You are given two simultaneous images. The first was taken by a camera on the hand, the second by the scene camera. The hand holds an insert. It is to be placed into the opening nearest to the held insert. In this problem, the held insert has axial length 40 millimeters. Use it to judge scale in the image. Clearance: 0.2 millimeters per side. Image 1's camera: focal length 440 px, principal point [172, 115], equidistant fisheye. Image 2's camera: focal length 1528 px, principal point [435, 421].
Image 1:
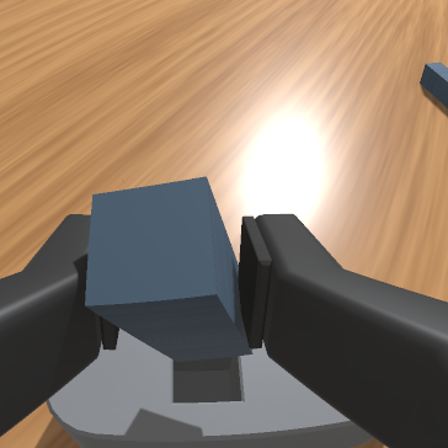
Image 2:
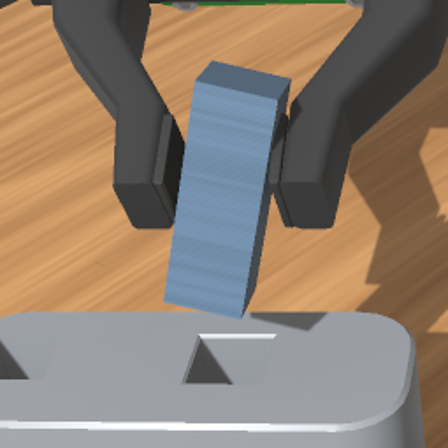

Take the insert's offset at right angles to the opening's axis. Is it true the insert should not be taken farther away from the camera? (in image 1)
Yes
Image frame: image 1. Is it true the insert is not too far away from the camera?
No
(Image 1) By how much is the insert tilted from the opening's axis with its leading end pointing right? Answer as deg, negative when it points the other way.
11.6
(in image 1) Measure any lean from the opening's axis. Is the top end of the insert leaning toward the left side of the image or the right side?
Left side
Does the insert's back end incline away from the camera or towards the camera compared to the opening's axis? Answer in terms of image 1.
towards
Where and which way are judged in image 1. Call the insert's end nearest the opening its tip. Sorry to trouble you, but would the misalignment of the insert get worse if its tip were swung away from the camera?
Yes
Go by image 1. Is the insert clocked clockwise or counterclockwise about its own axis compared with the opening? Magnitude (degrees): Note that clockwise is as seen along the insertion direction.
0.0°
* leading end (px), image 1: [212, 323]
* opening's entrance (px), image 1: [206, 371]
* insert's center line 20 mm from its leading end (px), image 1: [188, 294]
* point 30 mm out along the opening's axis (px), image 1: [217, 305]
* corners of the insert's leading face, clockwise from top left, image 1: [174, 293], [245, 284], [252, 354], [177, 361]
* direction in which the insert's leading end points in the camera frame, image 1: [0.25, 0.63, 0.74]
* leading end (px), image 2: [210, 296]
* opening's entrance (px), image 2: [229, 358]
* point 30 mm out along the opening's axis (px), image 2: [203, 224]
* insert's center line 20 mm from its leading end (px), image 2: [226, 192]
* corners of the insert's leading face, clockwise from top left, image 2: [181, 273], [255, 290], [241, 319], [163, 302]
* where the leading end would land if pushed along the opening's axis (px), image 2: [225, 369]
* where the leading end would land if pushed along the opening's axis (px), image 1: [206, 357]
